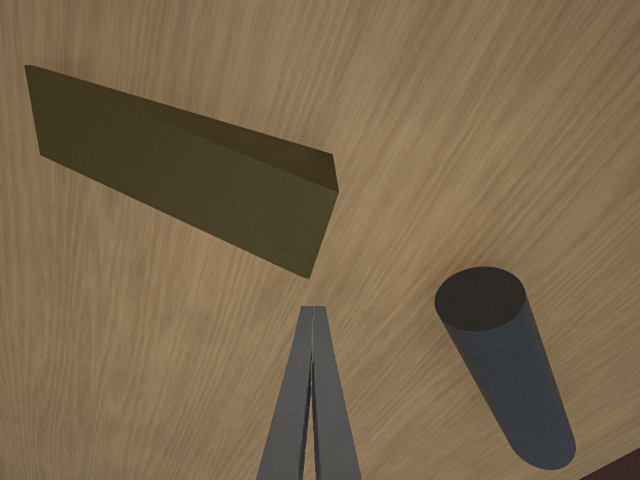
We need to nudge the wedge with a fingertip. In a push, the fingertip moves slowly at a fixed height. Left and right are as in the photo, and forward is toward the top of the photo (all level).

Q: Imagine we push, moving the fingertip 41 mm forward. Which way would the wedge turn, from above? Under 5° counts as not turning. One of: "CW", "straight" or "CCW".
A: CCW

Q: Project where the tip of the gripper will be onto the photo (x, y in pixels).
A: [310, 228]

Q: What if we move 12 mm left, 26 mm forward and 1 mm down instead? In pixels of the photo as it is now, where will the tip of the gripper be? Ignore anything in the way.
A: [275, 269]
